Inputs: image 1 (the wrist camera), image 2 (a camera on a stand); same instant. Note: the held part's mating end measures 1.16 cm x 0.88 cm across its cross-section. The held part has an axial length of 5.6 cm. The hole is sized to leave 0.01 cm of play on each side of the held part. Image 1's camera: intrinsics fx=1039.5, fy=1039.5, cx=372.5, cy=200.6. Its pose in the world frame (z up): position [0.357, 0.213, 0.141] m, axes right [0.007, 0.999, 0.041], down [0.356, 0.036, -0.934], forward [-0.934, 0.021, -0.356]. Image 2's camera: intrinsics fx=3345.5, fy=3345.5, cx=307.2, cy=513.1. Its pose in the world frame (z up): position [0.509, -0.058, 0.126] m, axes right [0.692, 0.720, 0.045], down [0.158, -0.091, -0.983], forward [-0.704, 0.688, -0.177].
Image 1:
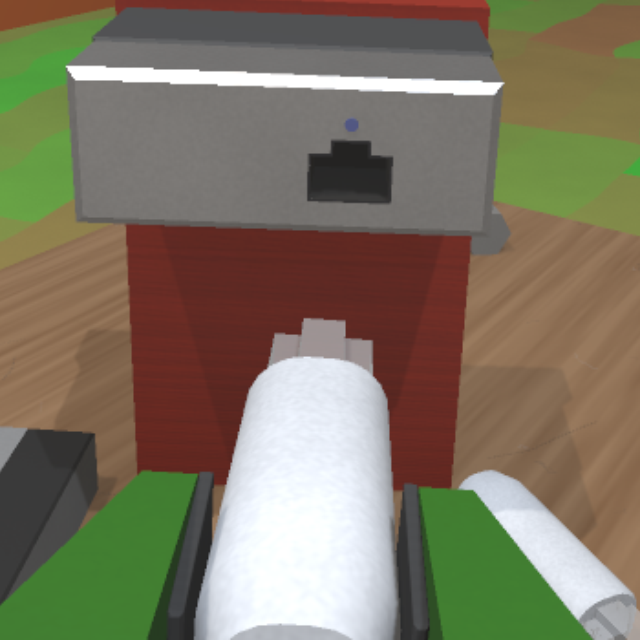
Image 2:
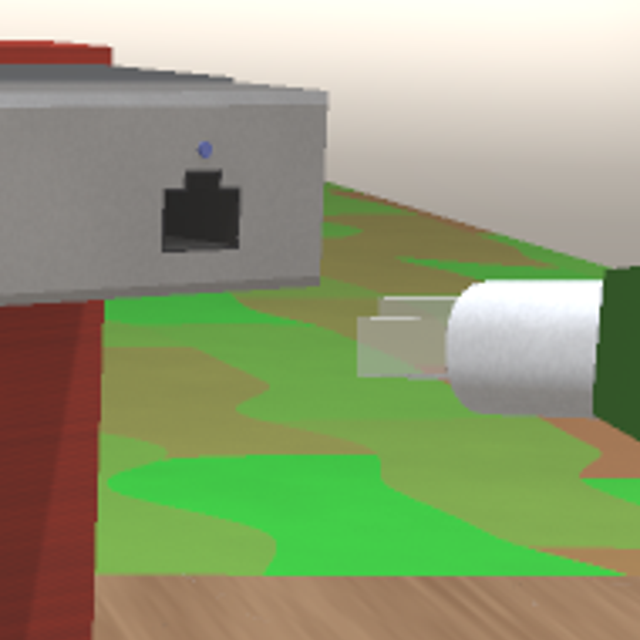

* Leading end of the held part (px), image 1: [321, 361]
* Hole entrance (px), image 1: [349, 178]
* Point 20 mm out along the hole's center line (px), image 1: [347, 230]
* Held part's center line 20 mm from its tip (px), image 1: [314, 440]
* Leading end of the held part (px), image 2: [392, 346]
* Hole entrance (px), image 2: [201, 219]
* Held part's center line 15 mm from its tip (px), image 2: [490, 348]
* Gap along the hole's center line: 3.6 cm
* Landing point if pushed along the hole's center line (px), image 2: [182, 309]
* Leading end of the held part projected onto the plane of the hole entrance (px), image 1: [330, 244]

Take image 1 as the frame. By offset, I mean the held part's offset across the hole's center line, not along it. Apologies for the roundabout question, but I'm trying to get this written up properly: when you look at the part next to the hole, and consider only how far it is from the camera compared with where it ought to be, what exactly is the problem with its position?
It's too far from the camera

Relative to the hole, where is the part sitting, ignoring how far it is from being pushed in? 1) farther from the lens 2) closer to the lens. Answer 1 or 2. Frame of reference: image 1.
1

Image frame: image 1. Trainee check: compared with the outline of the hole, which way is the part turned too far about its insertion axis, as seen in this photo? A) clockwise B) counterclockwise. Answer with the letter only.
A

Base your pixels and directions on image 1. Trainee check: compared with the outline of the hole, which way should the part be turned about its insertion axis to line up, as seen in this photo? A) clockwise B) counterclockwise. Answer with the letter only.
B

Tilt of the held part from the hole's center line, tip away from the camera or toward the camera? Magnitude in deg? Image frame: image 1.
6° away

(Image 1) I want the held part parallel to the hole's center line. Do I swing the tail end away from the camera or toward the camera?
Away

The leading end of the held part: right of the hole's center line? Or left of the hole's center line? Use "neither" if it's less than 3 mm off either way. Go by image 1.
neither

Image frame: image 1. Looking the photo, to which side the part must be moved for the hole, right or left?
Right

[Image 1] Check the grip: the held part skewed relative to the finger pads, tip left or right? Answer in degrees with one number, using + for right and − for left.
1

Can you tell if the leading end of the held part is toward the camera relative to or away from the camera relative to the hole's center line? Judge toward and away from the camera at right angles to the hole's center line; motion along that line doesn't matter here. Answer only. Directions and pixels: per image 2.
Toward
